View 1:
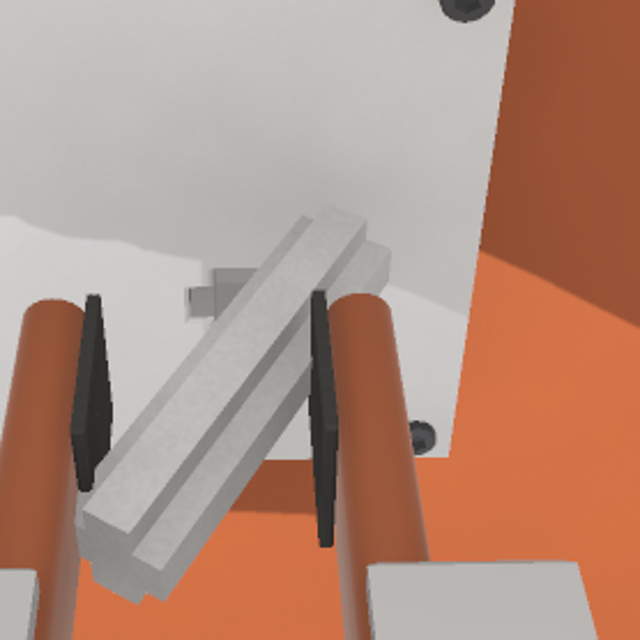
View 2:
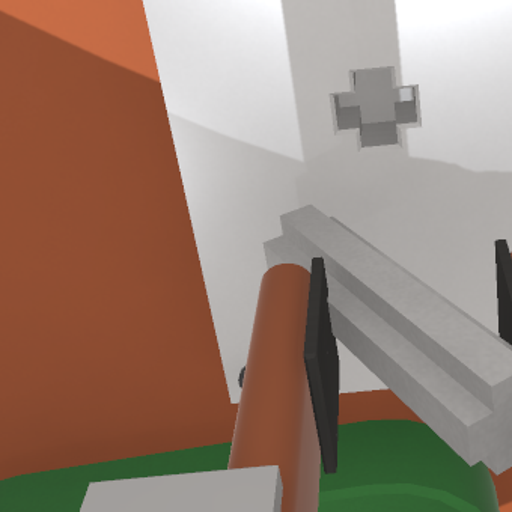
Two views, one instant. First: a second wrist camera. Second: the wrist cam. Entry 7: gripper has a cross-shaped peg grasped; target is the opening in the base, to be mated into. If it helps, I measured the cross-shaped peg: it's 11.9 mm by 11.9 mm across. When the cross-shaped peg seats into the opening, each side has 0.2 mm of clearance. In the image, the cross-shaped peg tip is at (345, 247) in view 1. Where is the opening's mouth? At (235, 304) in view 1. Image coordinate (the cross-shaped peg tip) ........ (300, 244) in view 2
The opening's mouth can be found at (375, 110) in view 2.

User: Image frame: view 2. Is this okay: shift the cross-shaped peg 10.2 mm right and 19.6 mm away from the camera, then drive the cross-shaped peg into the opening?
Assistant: Not yet. That move goes the wrong way. Swing the cross-shaped peg's back end 31° left and 7° away from the camera, pivoting on its leading end. Shift the cross-shaped peg 10.2 mm right and 19.6 mm toward the camera. Then guide it straight in.
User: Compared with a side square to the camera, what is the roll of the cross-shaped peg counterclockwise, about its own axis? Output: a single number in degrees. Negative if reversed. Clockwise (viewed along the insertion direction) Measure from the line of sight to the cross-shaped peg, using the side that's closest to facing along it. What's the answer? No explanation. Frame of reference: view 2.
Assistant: -35
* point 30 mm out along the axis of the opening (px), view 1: (238, 490)
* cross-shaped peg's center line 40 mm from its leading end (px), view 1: (164, 487)
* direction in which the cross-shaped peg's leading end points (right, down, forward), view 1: [0.52, -0.56, 0.64]
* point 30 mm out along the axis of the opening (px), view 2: (379, 200)
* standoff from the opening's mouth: 8.0 mm
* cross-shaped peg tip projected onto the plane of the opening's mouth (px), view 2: (304, 219)
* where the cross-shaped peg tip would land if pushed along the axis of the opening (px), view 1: (340, 204)
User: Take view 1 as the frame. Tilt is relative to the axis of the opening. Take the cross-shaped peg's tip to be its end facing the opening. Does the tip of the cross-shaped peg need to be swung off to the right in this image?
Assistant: No.
